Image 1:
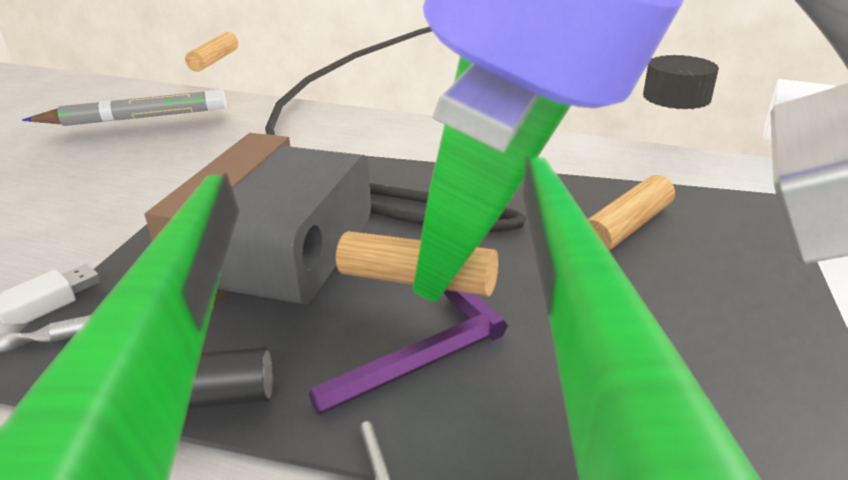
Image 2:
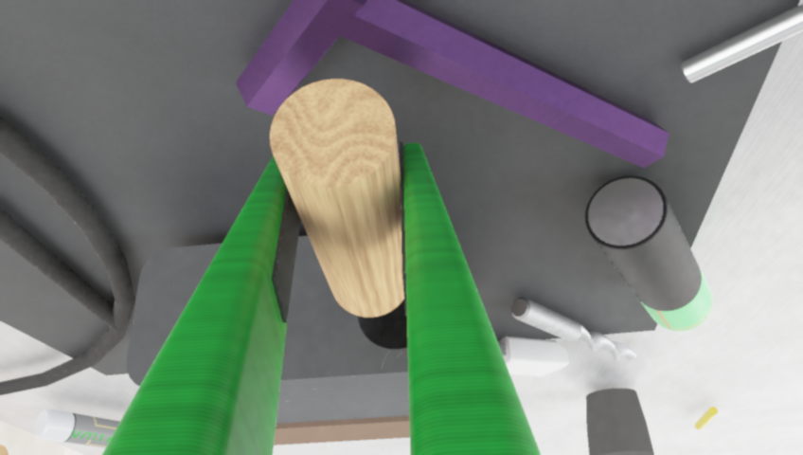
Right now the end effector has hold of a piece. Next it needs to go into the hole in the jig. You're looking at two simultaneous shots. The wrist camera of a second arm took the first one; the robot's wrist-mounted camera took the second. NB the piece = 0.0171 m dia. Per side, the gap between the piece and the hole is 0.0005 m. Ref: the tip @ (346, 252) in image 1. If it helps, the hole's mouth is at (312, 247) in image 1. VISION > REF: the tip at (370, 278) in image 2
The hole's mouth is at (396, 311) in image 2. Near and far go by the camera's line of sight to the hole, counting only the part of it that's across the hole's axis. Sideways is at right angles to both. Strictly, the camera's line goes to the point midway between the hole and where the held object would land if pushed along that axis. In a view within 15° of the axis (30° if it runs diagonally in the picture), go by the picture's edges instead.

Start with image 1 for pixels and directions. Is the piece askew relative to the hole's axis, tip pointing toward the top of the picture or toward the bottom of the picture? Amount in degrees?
1° down

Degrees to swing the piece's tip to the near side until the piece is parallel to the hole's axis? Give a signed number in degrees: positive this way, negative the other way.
6

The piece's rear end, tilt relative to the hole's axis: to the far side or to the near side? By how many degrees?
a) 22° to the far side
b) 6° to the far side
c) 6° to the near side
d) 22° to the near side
c

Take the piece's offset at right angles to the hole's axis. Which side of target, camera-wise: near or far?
Far.
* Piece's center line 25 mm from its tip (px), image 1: (403, 260)
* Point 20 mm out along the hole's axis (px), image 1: (359, 254)
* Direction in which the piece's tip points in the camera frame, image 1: [-0.93, -0.11, 0.36]
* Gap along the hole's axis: 13 mm
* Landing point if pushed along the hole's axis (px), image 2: (379, 300)
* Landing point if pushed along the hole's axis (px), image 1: (317, 248)
